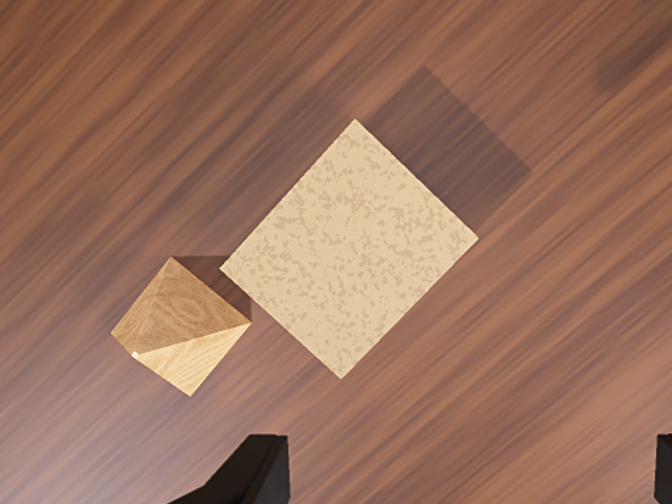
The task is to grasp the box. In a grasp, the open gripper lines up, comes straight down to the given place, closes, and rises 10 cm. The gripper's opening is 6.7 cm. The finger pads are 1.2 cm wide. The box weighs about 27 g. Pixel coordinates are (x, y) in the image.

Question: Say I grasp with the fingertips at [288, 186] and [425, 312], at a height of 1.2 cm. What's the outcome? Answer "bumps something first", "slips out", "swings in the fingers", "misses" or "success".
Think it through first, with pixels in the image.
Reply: Way in: clear.
The fingers overlap it by 1.6 cm from their tips.
Width at the pads: 5.5 cm
Once gripped, the pads press on it head-on.
Weight: about 27 g
Center of mass: [352, 248], 0.1 cm horizontally from the middle of where it's gripped
The pads can hold that.
Answer: success
